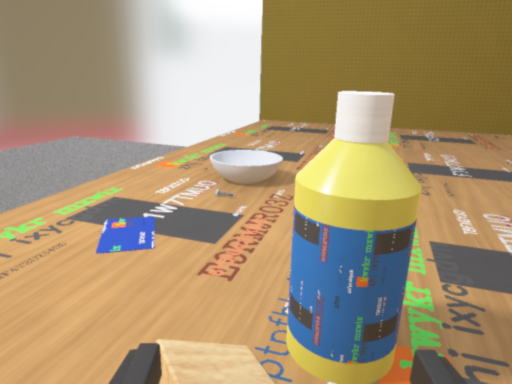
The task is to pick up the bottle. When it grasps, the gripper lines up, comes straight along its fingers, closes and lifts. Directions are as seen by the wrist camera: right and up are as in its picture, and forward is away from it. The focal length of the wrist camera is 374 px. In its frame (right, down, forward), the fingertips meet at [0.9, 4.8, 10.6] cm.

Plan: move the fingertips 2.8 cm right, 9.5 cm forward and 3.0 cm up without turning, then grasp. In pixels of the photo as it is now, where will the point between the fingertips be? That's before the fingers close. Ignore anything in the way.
[323, 225]

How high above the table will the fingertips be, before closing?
8.9 cm

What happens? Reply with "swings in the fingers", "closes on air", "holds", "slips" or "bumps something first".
bumps something first

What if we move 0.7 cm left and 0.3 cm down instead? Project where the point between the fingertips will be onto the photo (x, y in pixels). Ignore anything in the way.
[261, 372]

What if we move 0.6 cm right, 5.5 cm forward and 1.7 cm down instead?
[290, 344]

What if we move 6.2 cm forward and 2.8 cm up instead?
[274, 236]

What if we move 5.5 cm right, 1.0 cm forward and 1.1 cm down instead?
[462, 381]

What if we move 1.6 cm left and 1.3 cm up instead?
[230, 315]
